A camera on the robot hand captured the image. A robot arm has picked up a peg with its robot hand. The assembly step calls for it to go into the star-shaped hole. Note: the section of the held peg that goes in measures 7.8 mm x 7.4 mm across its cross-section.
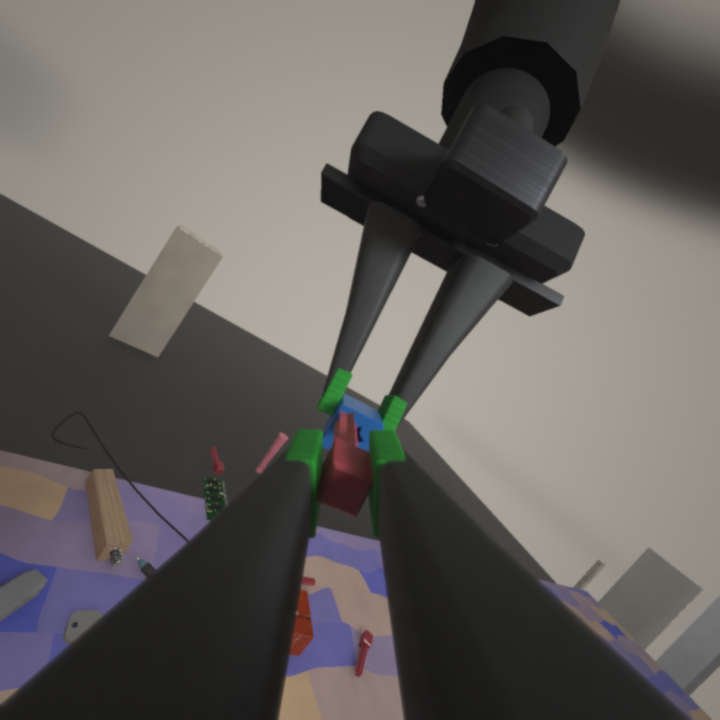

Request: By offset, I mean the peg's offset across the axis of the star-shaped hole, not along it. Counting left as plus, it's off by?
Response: 2.1 mm
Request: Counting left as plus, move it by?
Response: -2.1 mm
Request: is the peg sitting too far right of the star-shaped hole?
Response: no
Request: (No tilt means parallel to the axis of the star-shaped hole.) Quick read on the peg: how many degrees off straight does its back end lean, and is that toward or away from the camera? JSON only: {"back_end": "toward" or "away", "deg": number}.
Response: {"back_end": "away", "deg": 3.4}
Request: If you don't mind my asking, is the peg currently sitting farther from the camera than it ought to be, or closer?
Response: closer
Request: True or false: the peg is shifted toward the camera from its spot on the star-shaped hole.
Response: True
